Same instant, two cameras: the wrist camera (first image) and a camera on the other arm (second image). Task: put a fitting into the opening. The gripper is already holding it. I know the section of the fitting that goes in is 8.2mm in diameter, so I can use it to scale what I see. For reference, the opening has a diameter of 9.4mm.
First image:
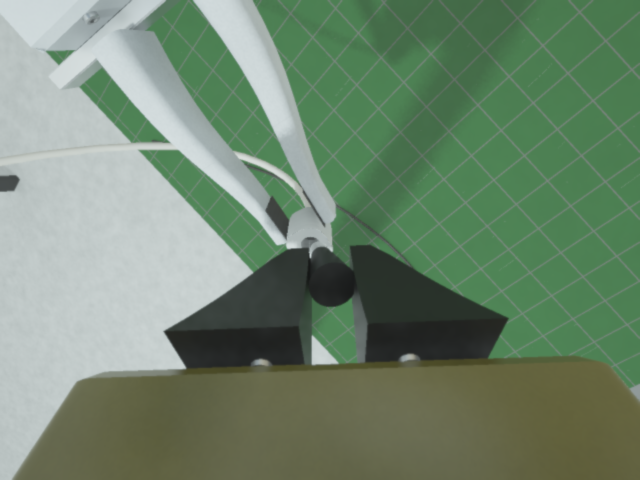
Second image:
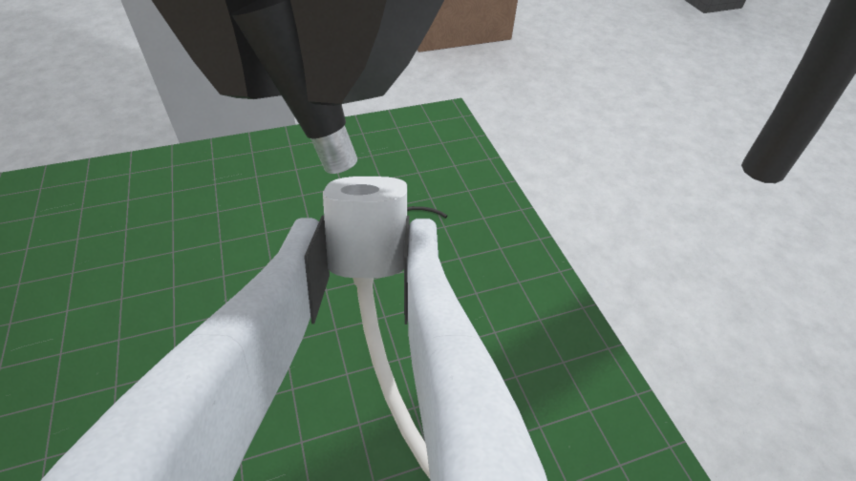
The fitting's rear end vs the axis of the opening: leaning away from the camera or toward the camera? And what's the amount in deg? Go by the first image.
toward, 20°
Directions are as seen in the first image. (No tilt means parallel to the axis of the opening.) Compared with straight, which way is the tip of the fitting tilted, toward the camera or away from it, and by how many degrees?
Away from the camera, 20°
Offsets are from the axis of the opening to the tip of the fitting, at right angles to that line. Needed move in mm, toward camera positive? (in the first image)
-1.7 mm
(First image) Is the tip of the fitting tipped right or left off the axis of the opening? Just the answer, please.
left
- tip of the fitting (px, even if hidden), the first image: [318, 249]
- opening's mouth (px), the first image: [310, 244]
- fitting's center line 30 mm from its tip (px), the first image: [329, 276]
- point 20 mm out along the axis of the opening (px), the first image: [309, 273]
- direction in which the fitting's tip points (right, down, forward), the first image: [-0.13, -0.29, 0.95]
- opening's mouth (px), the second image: [359, 189]
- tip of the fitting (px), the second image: [341, 164]
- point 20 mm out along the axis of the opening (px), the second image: [356, 104]
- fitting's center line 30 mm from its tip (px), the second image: [288, 38]
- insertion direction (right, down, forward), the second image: [-0.01, 0.93, 0.37]
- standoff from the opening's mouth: 5.9 mm
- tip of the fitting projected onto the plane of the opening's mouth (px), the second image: [342, 188]
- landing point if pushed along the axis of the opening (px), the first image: [318, 241]
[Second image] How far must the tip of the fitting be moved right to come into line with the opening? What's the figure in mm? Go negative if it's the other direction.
4.1
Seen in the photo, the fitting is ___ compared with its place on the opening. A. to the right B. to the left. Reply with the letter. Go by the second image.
B
